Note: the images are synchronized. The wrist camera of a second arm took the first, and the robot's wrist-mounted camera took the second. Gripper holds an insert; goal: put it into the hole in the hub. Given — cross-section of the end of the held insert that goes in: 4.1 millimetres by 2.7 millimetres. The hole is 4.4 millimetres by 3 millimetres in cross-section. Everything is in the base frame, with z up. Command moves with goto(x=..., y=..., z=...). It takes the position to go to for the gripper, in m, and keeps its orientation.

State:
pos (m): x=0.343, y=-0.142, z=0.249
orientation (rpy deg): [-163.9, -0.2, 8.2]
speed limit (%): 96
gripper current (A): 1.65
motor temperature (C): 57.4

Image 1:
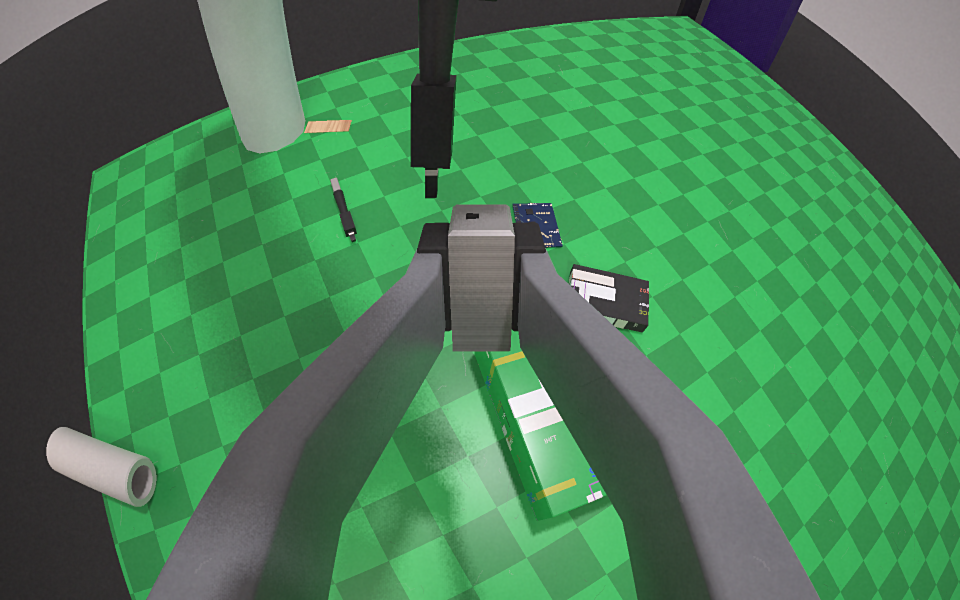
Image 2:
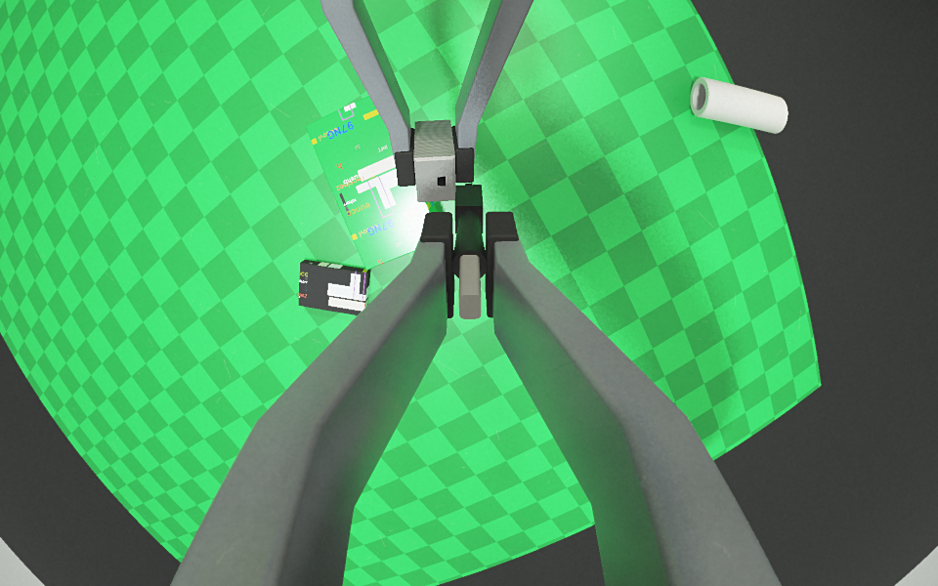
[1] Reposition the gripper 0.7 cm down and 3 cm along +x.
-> goto(x=0.373, y=-0.142, z=0.242)

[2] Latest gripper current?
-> 1.65 A
